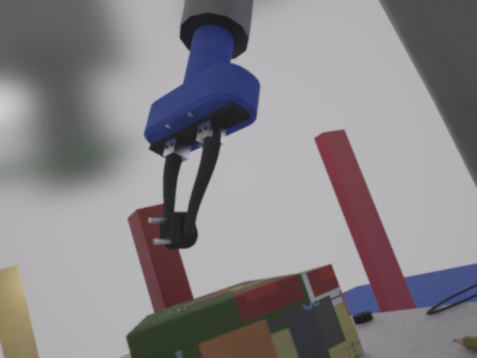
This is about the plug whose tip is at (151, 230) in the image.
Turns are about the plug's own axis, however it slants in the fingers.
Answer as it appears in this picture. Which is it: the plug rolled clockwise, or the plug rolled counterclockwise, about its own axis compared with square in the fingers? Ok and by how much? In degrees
Counterclockwise, 13°
